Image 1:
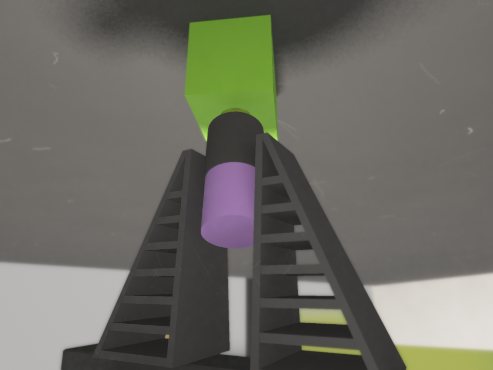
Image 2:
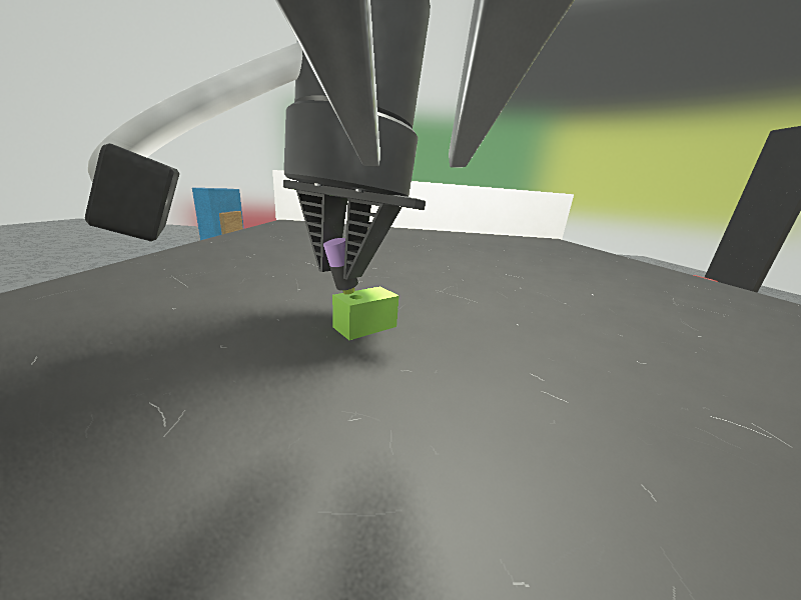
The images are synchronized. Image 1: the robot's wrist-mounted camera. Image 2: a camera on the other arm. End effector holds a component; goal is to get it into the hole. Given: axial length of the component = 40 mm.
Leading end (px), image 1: (236, 120)
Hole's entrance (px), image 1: (235, 116)
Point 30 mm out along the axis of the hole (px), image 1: (234, 203)
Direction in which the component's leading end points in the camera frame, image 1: [0.00, -0.79, 0.61]
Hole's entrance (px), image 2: (356, 296)
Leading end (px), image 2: (349, 291)
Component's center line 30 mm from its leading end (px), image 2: (338, 254)
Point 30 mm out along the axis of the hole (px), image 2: (357, 258)
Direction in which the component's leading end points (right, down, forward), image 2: [0.17, 0.86, 0.48]
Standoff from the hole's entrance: 4.8 mm
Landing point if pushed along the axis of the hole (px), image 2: (349, 297)
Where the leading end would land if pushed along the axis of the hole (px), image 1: (236, 106)
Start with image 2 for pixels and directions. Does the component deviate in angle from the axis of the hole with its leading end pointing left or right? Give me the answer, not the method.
Right
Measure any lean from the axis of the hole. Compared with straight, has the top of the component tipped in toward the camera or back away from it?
It has tipped 6.9 degrees in toward the camera.
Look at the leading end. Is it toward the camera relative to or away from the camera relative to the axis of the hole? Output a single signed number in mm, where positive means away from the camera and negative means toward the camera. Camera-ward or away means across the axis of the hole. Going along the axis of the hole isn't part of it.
-2.0
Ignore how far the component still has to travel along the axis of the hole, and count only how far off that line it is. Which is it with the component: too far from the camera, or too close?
Too close to the camera, 2.0 mm.
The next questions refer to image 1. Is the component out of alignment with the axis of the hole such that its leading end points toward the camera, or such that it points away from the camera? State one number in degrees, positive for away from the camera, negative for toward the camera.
+16.5
